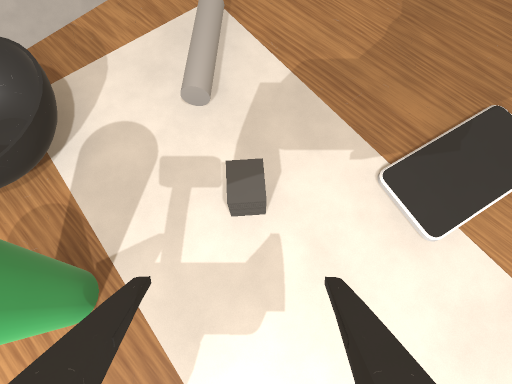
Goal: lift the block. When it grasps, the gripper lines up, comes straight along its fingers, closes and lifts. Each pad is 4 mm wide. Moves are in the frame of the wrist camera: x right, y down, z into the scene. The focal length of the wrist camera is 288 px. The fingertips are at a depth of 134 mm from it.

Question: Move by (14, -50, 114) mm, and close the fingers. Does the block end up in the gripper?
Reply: Yes

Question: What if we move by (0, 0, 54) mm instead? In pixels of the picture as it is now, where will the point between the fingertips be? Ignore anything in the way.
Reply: (242, 254)

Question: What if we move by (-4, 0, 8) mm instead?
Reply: (231, 274)

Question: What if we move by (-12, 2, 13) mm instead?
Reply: (216, 276)

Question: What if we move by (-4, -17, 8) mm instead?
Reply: (230, 239)
